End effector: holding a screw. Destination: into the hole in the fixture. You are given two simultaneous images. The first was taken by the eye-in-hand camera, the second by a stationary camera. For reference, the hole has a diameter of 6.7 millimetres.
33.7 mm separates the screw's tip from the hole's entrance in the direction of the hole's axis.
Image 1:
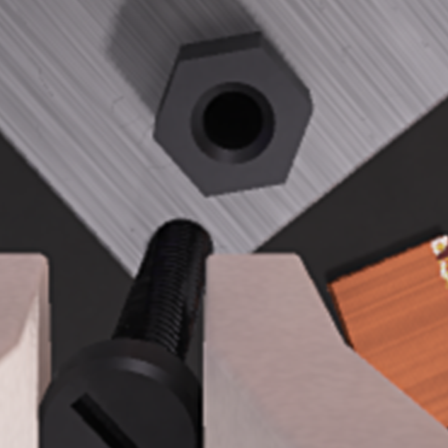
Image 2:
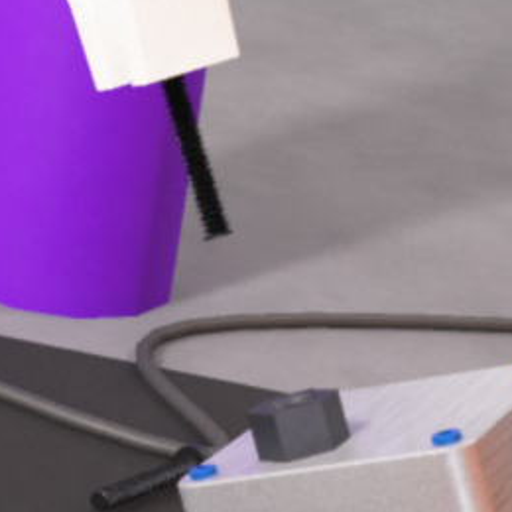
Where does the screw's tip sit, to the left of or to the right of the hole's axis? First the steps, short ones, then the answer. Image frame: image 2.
Tip at [218, 236], hole at [292, 401]
Gap along the axis ≈ 33.7 mm
Pushed straight in, it lands at [264, 405]
Its miss has a component of 27.9 px left
Scale that way ≈ 5.3 px/mm
Offset = 27.9 / 5.3 = 5.3 mm
=> left
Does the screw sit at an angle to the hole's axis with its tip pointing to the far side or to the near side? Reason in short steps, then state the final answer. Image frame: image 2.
If it were straight, the screw would be seen about 83° from end-on
It's seen about 87° from end-on
Its rear end leans 87 - 83 = 4° to the far side, so its tip points to the near side
=> near side
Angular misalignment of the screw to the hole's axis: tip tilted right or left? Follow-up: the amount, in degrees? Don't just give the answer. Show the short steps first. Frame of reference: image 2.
Tip at [218, 236]
30 mm back along its center line: [173, 85]
If it were straight, that would be at [177, 84]
The difference has a component of 4.1 px left
At about 5.33 px/mm, that's 4.1 / 5.33 = 0.8 mm
Its rear end leans asin(0.8 / 30) = 2° that way, so its tip points right
=> right, 2°
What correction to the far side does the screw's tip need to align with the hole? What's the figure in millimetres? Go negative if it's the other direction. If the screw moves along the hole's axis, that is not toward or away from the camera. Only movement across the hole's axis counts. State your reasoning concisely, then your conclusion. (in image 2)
Image 2: tip at [218, 236], hole at [292, 401]
Image 1: tip at [182, 247], hole at [232, 123]
Let g be the gap along the axis, d the offset away from image 2's camera, and s the offset to the right in image 2
s ≈ -5.3 mm
In image 2 it looks 33.6 mm out along the axis: 0.98 g + 0.19 d = 33.6
In image 1 it looks -4.9 mm across the axis (right is positive): -0.9 d + 0.43 s = -4.9
Solving: g = 33.7 mm, d = 2.9 mm
=> -2.9
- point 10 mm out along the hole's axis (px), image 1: [233, 145]
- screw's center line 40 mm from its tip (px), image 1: [124, 422]
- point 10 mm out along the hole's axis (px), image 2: [278, 351]
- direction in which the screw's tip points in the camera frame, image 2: [0.29, 0.96, 0.03]
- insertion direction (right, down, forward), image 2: [0.27, 0.96, 0.10]
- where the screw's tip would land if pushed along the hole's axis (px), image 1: [188, 155]
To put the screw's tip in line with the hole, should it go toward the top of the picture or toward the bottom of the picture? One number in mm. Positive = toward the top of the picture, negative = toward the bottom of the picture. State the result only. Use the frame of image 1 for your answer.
3.6
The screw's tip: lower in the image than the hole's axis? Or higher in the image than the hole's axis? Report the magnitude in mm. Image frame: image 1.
lower, 3.6 mm
